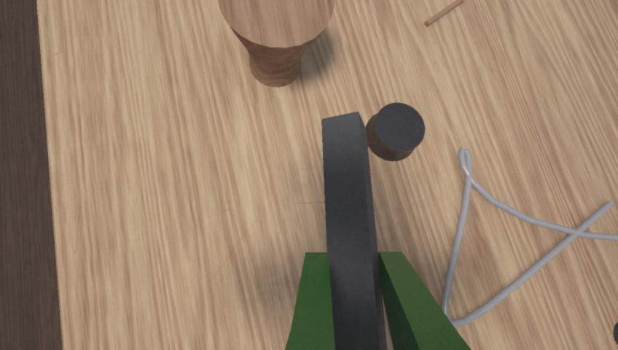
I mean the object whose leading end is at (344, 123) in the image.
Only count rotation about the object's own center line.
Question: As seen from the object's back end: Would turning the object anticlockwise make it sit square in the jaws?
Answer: no

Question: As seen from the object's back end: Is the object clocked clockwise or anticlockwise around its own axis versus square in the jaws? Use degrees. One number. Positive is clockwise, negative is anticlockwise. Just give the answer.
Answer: -18

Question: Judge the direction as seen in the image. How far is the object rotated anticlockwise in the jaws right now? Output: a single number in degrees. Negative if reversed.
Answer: 18
